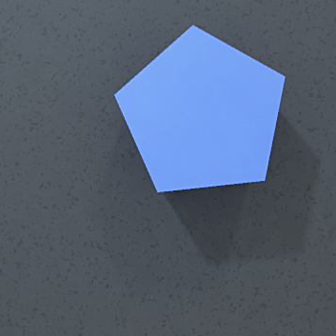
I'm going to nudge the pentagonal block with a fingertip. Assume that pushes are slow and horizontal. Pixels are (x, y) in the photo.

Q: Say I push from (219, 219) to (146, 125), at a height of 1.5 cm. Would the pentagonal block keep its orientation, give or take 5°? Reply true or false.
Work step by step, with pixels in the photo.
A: In the photo, it goes mostly up.
The center of mass is at (200, 120).
The push's line passes left of the center of mass.
Pushing up, left of the center of mass, turns it clockwise.
Answer: false
